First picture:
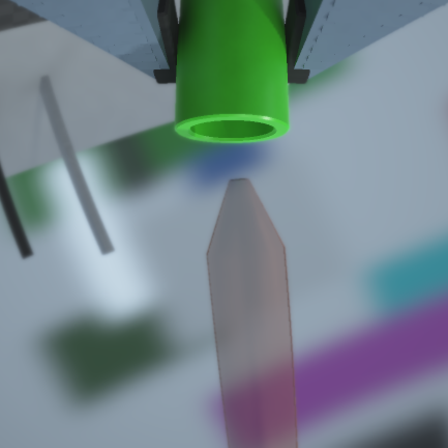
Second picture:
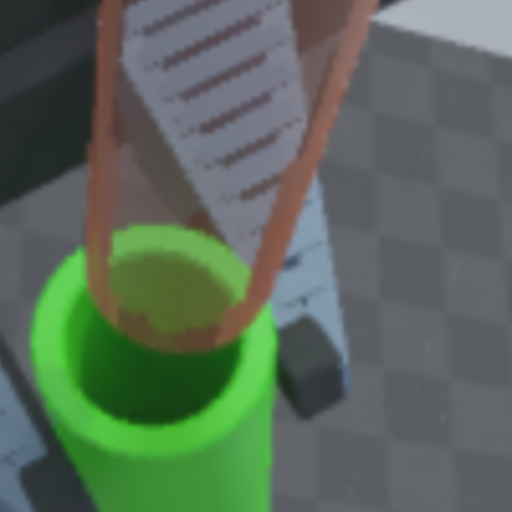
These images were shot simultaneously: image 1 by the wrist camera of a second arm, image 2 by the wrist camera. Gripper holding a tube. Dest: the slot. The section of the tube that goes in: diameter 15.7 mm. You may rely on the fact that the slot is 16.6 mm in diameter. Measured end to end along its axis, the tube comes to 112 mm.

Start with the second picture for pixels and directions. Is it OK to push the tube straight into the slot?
Not yet. Swing the tube's tail end 6° left, pivoting on its tip. Move the tube 1.8 mm left and 1.0 mm away from the camera. Then guide it straight in.
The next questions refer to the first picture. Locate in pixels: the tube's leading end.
[239, 179]
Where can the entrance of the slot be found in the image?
[232, 131]
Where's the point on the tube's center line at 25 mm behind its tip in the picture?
[250, 302]
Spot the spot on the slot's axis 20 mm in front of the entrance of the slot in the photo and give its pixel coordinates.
[232, 234]
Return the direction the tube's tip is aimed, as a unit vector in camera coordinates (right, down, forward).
[-0.09, -0.99, 0.09]
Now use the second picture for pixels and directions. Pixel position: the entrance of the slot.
[152, 338]
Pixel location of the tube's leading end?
[169, 314]
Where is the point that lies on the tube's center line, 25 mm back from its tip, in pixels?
[191, 209]
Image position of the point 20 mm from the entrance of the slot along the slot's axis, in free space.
[140, 265]
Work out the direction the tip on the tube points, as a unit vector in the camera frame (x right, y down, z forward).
[-0.16, 0.34, 0.93]
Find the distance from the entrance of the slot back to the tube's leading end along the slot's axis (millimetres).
9.2
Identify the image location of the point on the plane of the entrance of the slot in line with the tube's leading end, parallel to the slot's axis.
[173, 345]
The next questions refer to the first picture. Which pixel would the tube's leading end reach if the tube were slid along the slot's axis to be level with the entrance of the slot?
[238, 133]
